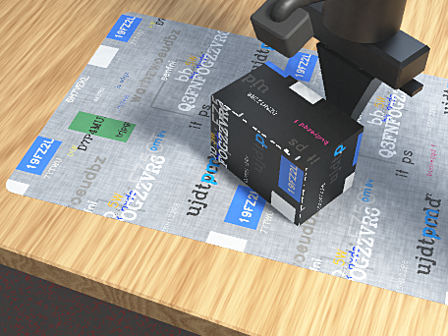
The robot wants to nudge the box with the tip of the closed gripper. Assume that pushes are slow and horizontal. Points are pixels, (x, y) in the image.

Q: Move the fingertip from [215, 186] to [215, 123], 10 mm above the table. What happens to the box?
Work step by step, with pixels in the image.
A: In the image, it goes mostly up.
The center of mass is at [283, 141]. Projected to the push's height, it's at [281, 162].
The push's line passes left of the center of mass.
Pushing up, left of the center of mass, turns it clockwise.
Answer: It slides, and turns clockwise by about 25° (seen from above).
